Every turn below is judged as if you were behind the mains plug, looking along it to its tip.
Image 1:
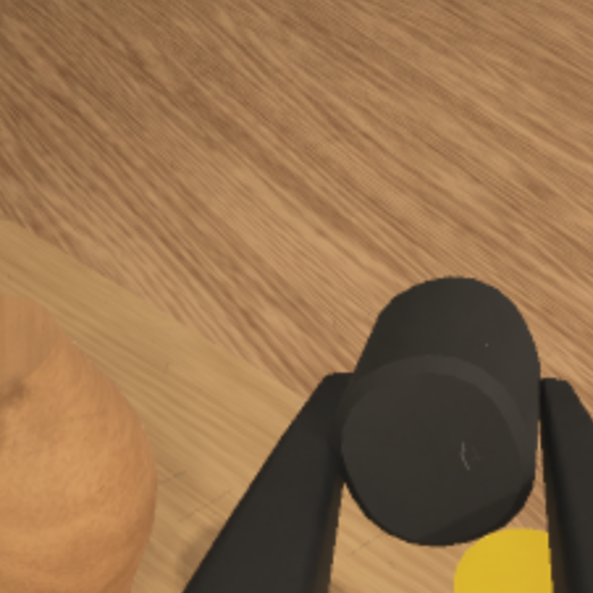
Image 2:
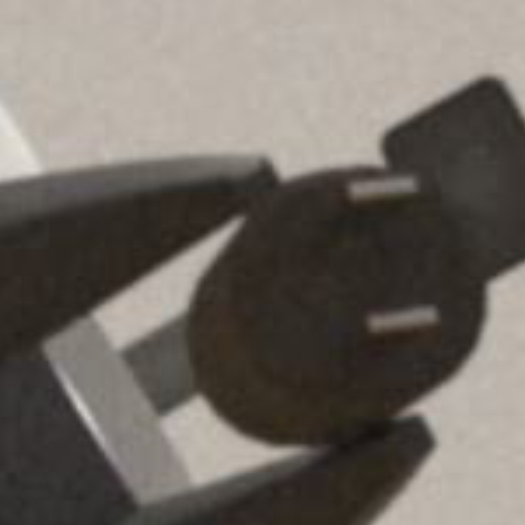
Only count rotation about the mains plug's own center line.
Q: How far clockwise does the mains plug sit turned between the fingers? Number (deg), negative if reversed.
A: -24
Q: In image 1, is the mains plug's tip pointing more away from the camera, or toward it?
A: away
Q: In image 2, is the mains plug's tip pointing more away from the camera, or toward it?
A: toward
